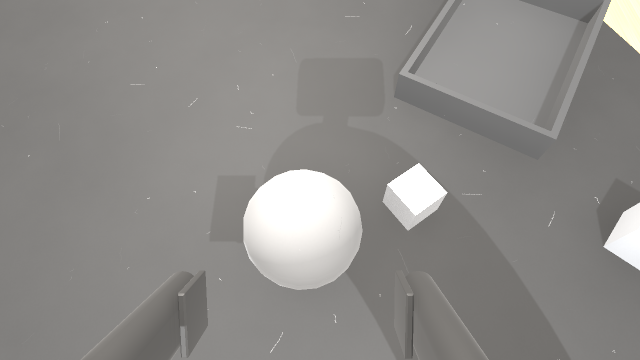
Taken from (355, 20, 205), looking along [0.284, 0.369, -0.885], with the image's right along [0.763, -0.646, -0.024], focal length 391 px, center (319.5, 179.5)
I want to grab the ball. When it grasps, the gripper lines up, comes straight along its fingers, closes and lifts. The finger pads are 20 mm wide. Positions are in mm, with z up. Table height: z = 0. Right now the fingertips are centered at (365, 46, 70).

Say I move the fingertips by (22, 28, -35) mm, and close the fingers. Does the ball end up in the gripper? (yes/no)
yes

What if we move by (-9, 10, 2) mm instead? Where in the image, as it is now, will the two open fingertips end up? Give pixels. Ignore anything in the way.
(168, 290) and (355, 290)

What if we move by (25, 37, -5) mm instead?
(213, 187) and (370, 186)

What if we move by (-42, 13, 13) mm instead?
(48, 351) and (264, 352)

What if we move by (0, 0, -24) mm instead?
(224, 310) and (386, 311)

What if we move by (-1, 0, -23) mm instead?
(220, 311) and (383, 312)

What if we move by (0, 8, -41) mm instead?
(223, 302) and (367, 302)

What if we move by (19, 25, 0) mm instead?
(214, 211) and (383, 211)

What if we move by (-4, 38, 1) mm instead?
(142, 224) and (313, 224)
